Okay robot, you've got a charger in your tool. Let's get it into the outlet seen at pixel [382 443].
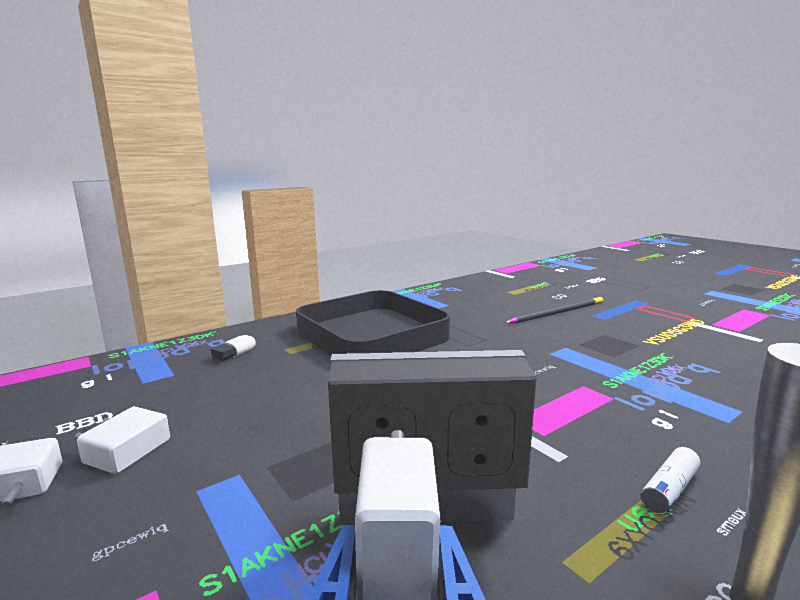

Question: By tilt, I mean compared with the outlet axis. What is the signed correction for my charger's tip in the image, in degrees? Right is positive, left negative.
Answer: -2°
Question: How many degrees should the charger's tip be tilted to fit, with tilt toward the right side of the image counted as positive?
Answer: -2°
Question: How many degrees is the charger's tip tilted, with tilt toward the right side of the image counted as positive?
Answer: 2°
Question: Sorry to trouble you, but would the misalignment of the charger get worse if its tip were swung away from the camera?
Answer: No
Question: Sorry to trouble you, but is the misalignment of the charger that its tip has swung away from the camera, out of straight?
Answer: No
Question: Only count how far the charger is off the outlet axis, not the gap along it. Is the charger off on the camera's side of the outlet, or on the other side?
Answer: the camera's side
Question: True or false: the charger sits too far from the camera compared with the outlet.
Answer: False
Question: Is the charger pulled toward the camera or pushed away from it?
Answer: pulled
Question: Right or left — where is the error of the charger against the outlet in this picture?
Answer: Right
